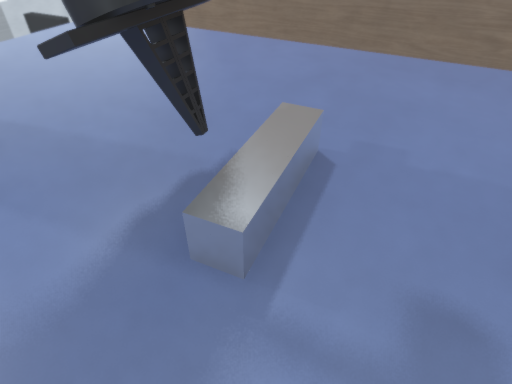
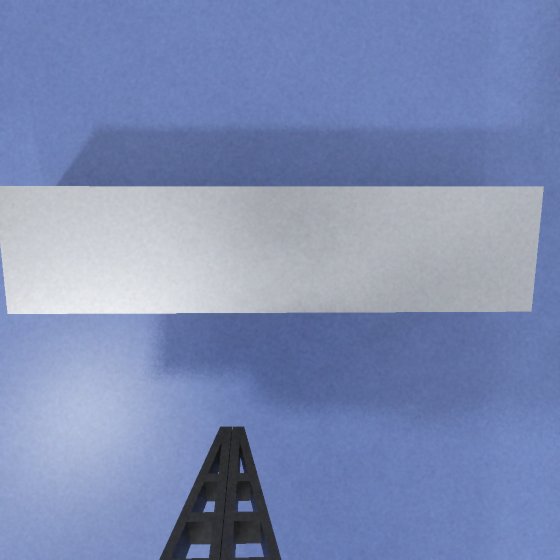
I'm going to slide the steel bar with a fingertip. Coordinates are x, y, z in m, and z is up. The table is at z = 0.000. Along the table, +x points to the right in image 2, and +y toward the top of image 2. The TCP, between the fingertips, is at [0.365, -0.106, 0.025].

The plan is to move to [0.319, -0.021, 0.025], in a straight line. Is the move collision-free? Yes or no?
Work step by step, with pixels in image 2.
Path of the gripper's tip: [232, 434] to [17, 84]
Height above the table: 0.025 m to 0.025 m
After 0.036 m, a finger hits the steel bar at [167, 307].
Answer: No
